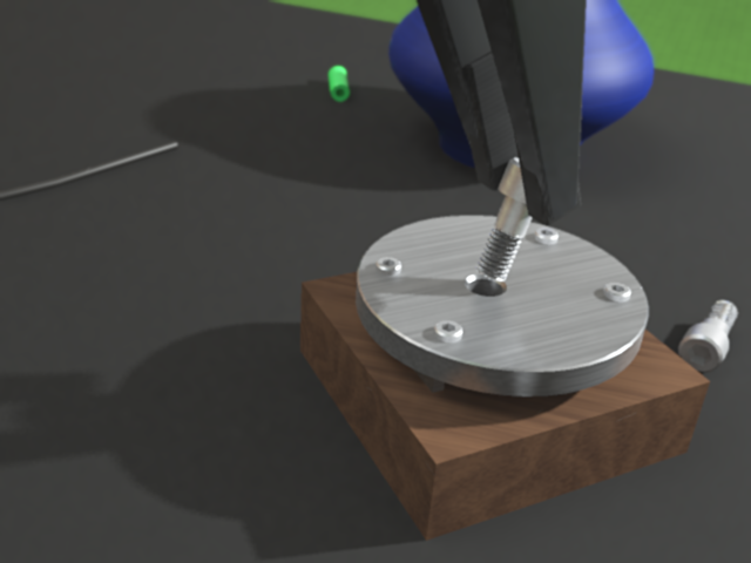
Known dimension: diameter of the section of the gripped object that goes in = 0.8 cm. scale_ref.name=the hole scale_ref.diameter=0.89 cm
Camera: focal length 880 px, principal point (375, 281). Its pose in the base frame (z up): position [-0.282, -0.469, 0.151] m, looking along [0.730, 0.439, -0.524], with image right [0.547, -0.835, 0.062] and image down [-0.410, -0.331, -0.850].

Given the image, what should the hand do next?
Swing the gripped object's back end 13.5° left and 14.8° to the near side, pivoting on its tip. Move the gripped object 1 mm left and 1 mm to the far side. Then guide it straight in.
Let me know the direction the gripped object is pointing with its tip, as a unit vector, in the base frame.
[-0.32, 0.12, -0.94]
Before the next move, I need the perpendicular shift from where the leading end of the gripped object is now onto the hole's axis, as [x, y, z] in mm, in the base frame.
[0.6, 1.0, 0.0]
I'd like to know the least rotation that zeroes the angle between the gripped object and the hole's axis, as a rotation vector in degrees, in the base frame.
[-7, -19, 0]
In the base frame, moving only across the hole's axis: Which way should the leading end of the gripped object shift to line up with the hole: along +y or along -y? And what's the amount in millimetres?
+y, 1 mm
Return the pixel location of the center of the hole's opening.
(485, 285)
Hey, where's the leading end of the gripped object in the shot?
(490, 274)
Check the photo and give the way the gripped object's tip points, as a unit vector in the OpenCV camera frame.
[-0.33, 0.89, 0.31]
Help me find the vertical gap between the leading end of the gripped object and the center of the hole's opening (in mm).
4 mm
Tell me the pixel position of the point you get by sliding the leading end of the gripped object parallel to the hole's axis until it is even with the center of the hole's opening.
(488, 287)
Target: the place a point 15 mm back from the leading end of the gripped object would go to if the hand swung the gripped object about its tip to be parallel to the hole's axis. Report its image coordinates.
(498, 220)
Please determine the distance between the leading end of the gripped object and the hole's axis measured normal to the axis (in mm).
1 mm
